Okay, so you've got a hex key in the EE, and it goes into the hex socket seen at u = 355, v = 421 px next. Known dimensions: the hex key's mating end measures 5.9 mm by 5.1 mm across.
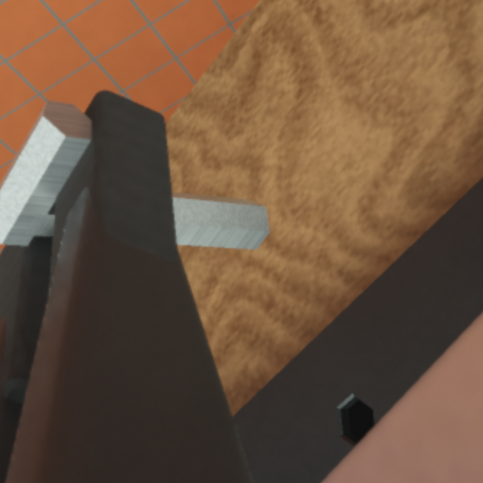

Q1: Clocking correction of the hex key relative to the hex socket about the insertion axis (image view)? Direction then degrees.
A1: CW 5 deg

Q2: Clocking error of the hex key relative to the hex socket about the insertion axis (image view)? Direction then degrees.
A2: CCW 5 deg

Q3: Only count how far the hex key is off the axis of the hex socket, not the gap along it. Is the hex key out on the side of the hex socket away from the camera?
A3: No
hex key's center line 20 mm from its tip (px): [118, 213]
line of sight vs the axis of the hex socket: 41°
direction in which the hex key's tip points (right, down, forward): [0.81, 0.17, 0.56]
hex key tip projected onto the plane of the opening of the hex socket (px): [398, 236]
